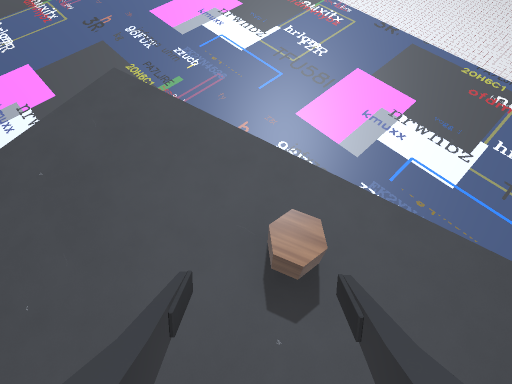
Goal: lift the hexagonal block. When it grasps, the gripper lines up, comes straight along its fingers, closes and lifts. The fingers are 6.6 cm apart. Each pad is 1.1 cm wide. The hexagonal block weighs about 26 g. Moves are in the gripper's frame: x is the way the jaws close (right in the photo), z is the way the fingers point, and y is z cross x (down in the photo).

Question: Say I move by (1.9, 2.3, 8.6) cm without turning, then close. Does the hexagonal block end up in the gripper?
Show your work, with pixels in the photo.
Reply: Open fingertips: (244, 248) and (331, 249)
Their height above the table: 1.7 cm
Way in: clear.
The fingers overlap it by 2.5 cm from their tips.
Width at the pads: 3.8 cm
Once gripped, the pads press on it head-on.
Weight: about 26 g
Center of mass: (295, 244)
The pads can hold that.
Answer: Yes
